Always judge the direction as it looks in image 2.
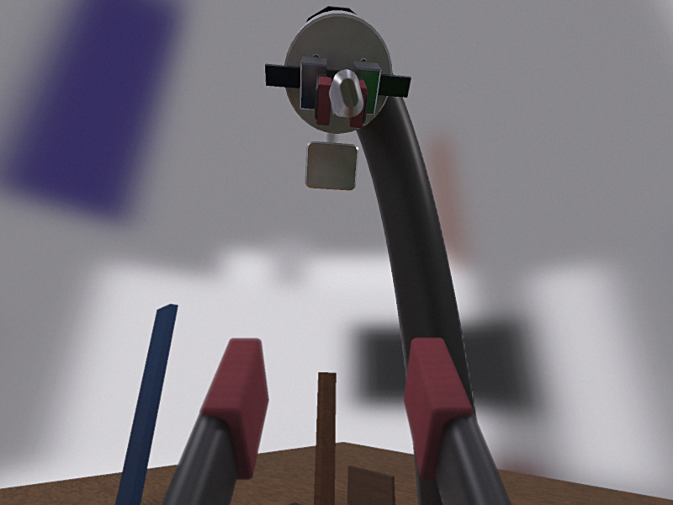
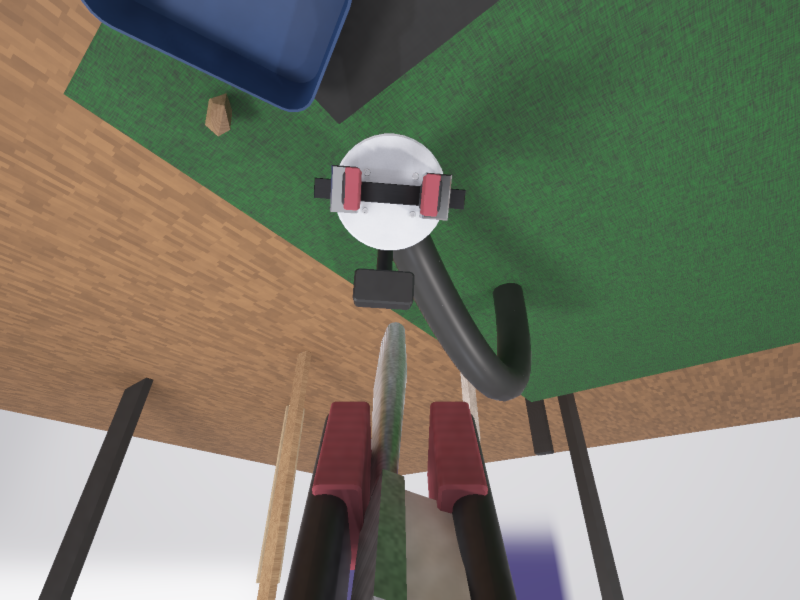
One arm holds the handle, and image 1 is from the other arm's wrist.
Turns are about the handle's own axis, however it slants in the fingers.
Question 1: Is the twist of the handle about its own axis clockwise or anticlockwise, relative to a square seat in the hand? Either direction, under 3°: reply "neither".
Clockwise
